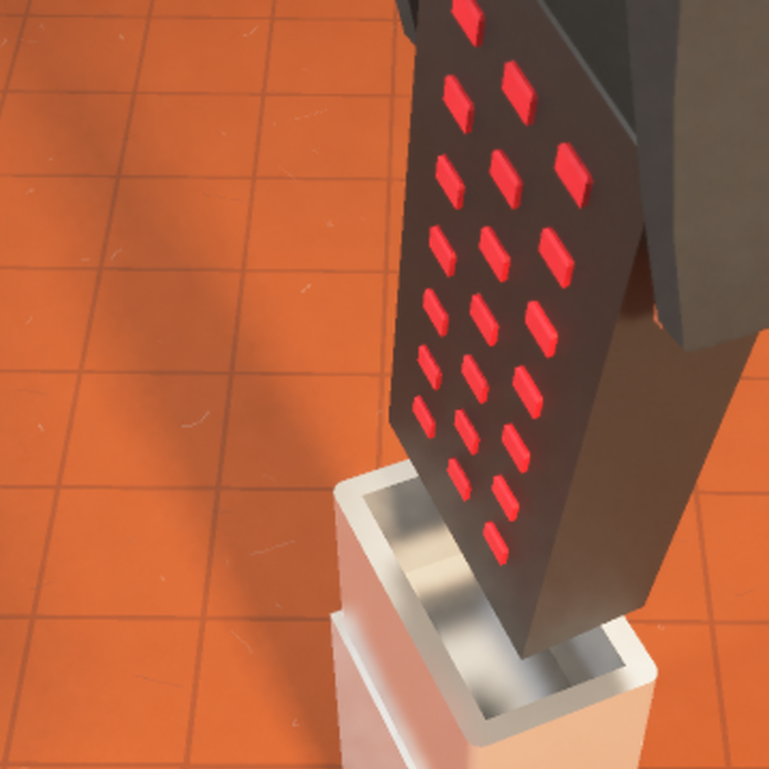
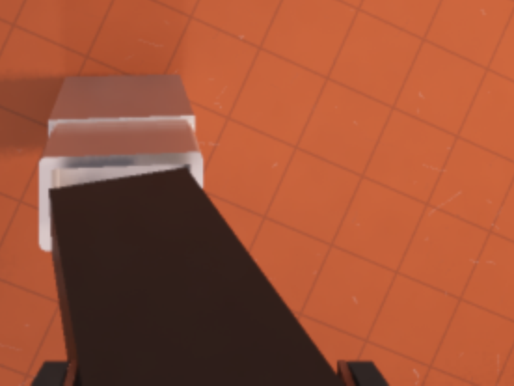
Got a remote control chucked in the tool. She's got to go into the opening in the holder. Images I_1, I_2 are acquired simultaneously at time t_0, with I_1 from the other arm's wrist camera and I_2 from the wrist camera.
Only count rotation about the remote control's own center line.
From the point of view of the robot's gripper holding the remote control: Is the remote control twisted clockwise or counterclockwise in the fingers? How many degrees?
counterclockwise, 2°
